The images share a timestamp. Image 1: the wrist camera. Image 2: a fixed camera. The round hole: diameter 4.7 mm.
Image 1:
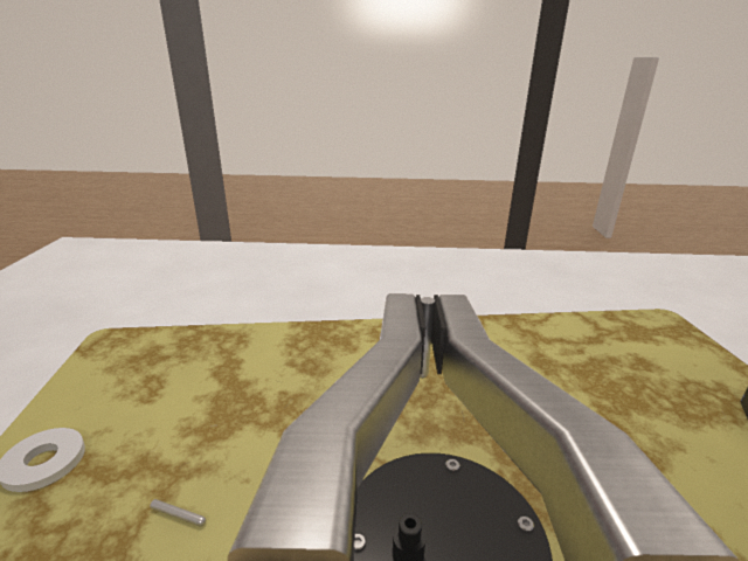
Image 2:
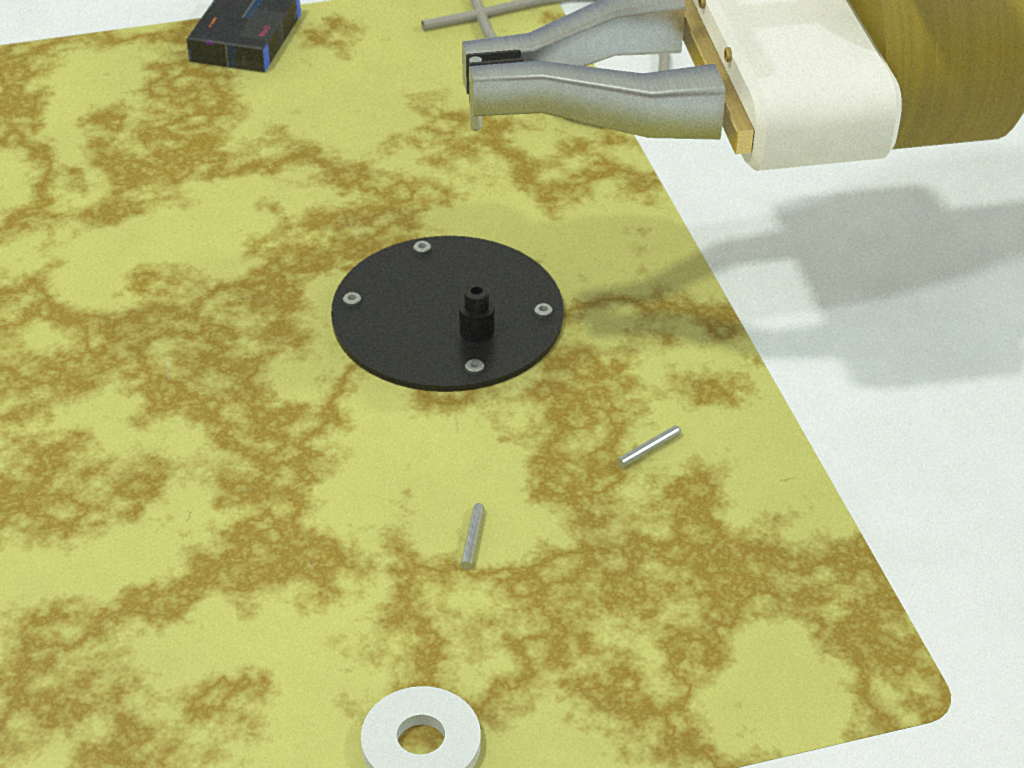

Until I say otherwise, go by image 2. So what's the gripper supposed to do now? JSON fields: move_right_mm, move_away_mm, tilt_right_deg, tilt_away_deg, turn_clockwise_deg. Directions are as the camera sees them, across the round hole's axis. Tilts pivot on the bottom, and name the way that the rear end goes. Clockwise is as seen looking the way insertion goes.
{"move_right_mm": 0.0, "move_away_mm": 0.0, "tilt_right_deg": 0, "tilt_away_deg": 0, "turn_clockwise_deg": 0}
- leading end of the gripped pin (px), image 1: [421, 376]
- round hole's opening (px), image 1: [410, 523]
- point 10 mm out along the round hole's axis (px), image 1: [411, 505]
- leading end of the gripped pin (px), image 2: [475, 129]
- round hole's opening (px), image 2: [476, 290]
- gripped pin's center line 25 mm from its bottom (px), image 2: [475, 67]
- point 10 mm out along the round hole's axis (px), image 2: [476, 269]
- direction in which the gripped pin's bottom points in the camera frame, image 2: [-0.01, 0.74, 0.68]
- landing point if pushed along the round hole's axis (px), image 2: [476, 290]
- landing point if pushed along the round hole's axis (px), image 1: [410, 523]
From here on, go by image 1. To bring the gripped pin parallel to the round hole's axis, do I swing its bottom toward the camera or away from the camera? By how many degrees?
0 degrees
